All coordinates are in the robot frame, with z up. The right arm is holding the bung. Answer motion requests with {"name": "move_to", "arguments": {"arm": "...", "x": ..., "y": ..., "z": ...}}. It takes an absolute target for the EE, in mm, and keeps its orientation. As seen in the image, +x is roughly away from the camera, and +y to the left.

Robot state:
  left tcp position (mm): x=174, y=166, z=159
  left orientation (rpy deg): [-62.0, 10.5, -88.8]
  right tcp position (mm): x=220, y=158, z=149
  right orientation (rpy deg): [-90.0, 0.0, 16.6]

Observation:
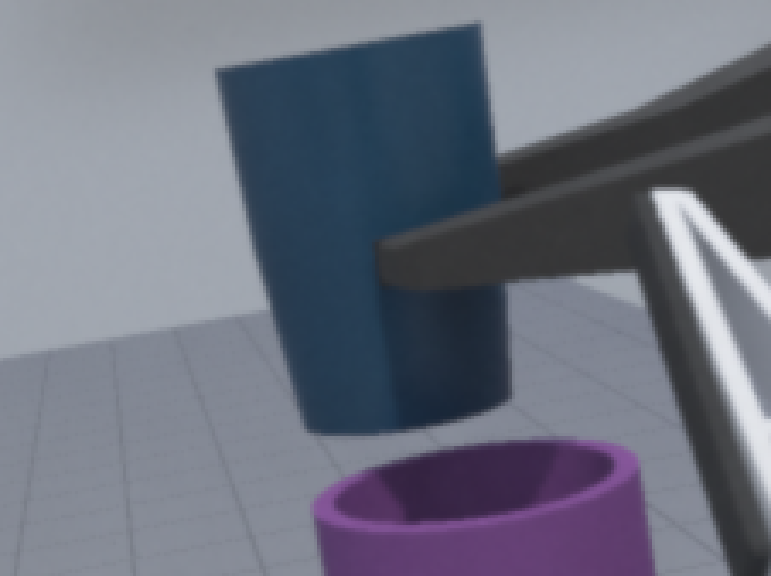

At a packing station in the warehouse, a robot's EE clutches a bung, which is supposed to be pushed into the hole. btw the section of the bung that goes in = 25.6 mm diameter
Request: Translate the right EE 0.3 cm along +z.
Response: {"name": "move_to", "arguments": {"arm": "right", "x": 220, "y": 158, "z": 152}}
